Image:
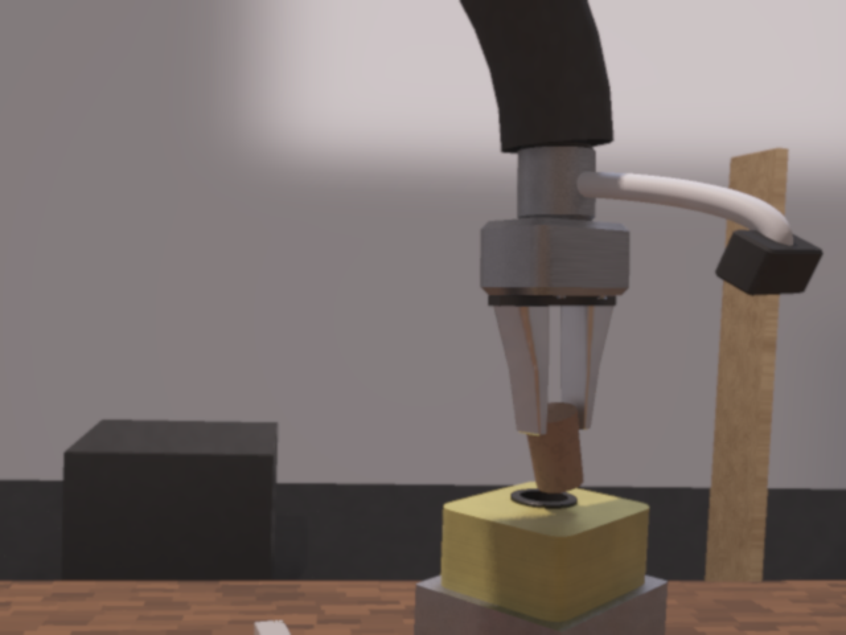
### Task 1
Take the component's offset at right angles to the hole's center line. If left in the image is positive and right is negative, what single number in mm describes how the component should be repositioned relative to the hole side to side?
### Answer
+8.7 mm

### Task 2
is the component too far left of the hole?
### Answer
no

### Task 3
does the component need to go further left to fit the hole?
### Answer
yes

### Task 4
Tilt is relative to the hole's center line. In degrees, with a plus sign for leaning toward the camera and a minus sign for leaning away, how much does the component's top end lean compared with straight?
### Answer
+13°

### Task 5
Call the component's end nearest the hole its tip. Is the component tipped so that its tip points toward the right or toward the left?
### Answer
Its tip points toward the right.

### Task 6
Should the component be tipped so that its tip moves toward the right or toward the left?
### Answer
Its tip should move toward the left.

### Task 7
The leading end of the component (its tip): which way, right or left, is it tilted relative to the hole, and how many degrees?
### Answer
Right, 10°

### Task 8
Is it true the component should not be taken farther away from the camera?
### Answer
No

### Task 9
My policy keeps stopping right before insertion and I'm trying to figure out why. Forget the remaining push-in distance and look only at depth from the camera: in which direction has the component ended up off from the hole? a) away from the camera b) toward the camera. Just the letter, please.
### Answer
b

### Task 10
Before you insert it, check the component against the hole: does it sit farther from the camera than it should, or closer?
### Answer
Closer
